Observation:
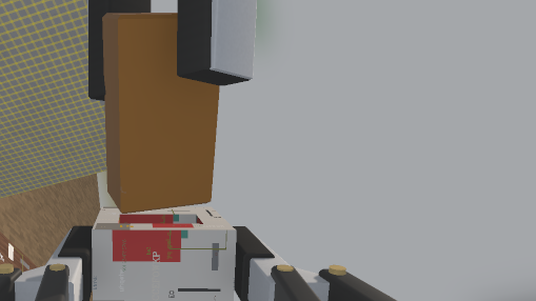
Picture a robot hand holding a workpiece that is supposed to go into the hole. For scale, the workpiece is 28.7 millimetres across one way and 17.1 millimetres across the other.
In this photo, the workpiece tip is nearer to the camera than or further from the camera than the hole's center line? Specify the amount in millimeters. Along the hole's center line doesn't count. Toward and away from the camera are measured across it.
Hard to tell from this view: probably between 39.0 mm nearer and 29.0 mm nearer. A closer look or another angle would help.
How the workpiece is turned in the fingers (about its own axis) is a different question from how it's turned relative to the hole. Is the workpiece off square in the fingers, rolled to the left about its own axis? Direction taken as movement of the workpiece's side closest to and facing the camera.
Yes
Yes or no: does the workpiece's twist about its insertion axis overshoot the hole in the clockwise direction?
No
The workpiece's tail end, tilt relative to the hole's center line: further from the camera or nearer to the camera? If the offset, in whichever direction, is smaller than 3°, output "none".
Nearer
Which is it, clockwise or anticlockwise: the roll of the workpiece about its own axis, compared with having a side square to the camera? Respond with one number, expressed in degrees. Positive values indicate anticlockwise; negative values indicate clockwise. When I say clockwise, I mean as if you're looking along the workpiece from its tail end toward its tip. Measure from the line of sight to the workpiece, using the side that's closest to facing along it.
20
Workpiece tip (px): (157, 199)
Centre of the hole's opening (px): (159, 218)
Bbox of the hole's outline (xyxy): [118, 214, 203, 223]
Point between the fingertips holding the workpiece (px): (161, 90)
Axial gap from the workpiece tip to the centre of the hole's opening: 12.9 mm
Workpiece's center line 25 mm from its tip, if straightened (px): (158, 118)
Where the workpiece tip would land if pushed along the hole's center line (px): (157, 238)
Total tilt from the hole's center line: 15°
